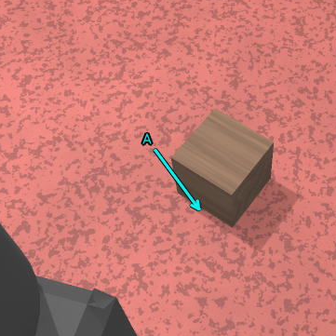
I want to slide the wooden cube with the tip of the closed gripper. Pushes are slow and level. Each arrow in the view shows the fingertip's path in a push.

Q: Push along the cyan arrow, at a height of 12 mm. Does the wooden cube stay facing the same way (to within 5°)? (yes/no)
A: no
